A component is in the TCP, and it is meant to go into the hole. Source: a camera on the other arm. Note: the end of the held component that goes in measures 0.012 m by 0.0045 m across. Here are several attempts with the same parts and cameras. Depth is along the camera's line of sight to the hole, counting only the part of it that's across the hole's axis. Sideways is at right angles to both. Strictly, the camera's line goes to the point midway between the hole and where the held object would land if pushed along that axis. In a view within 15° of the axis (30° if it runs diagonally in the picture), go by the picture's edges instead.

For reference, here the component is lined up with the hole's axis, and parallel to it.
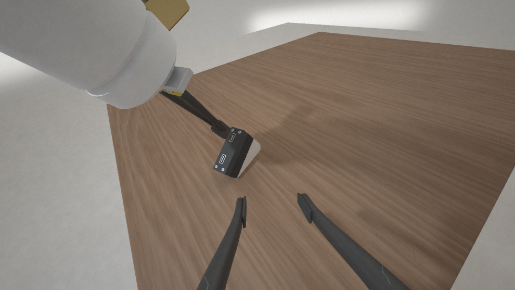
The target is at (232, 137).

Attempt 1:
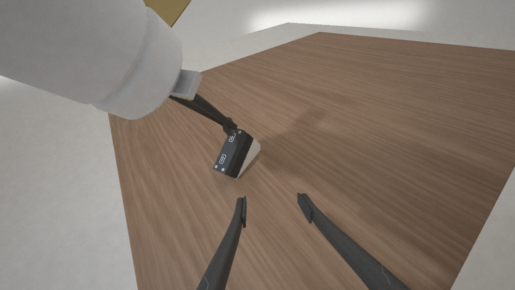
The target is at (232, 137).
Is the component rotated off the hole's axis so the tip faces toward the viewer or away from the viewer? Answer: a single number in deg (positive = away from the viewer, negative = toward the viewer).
18
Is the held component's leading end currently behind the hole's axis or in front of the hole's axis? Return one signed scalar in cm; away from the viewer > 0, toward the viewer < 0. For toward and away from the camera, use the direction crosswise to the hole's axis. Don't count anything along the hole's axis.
-0.3
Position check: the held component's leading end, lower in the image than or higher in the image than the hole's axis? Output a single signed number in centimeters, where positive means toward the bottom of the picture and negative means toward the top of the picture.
-0.7

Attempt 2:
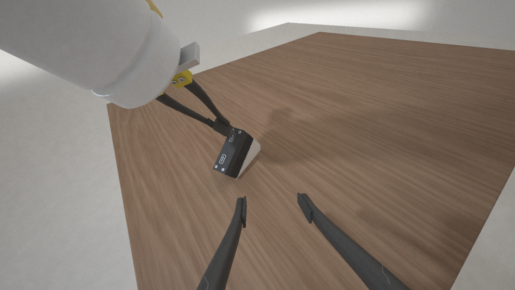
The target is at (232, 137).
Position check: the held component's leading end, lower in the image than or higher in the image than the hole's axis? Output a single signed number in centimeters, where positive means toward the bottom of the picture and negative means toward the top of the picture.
-0.5

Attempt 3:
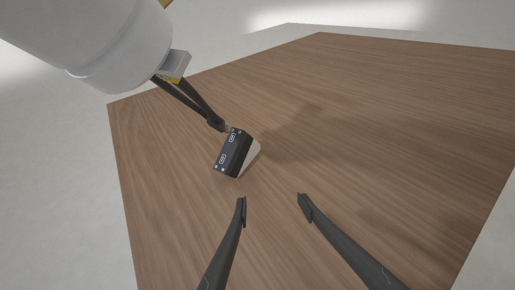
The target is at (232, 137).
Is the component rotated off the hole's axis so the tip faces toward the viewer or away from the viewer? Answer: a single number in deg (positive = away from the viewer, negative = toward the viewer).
0
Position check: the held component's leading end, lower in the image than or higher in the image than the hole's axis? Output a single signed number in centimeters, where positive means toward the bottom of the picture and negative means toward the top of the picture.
-0.5

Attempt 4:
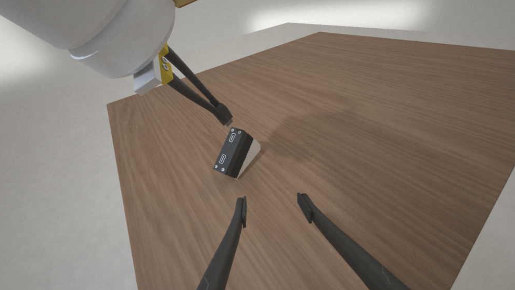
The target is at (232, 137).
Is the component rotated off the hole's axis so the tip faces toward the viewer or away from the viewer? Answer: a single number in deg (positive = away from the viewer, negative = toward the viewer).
10
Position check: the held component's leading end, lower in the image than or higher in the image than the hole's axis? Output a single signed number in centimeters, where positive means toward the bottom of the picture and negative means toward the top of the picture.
-1.4

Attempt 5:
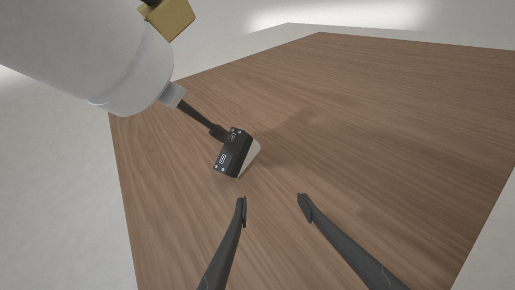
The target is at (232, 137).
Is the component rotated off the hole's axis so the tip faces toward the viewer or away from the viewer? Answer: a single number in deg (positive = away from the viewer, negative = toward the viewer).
0
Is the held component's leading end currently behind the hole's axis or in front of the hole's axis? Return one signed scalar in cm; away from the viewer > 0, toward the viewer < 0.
0.2
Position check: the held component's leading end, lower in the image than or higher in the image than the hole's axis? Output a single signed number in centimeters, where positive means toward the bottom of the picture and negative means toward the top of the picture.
0.6

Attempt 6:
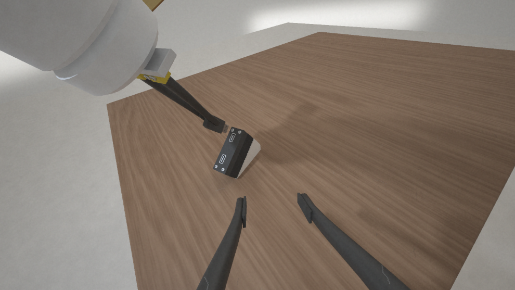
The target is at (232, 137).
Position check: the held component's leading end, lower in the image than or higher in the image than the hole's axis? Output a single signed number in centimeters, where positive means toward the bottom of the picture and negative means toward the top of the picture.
-0.5
